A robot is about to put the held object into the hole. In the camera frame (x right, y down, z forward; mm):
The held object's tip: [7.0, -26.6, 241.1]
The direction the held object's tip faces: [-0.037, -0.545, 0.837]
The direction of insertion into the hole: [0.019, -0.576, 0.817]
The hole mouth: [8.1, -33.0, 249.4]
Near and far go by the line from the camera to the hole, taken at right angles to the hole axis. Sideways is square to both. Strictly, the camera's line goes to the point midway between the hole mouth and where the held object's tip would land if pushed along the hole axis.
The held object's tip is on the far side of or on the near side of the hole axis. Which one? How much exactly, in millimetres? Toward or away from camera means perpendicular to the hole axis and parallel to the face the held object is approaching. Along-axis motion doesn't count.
0.5 mm to the far side
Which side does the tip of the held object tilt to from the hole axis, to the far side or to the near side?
Far side
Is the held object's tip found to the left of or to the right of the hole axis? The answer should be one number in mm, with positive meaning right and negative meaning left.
-0.9
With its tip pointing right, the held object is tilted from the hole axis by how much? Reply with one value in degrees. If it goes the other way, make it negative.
-3.3
